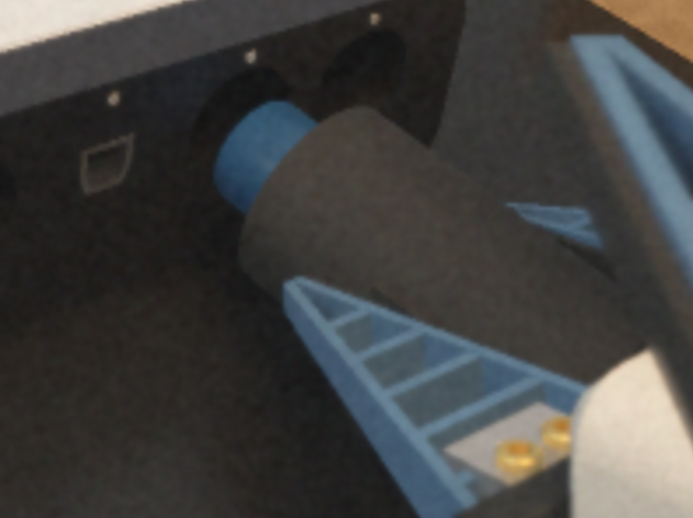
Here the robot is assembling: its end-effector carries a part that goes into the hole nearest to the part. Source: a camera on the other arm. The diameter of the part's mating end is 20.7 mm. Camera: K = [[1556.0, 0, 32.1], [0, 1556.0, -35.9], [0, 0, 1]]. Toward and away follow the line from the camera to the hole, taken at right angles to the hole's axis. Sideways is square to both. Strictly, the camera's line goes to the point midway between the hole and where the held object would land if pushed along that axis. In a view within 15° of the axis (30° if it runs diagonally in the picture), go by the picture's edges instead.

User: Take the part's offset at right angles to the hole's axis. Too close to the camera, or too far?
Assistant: Too far.

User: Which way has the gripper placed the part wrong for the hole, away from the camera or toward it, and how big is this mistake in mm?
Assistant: Away from the camera, 1.8 mm.

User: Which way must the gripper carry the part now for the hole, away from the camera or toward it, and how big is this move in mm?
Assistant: Toward the camera, 1.8 mm.

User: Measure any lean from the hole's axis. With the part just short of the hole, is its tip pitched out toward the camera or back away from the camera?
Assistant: Out toward the camera

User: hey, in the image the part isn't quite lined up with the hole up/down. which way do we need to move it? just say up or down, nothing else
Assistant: up
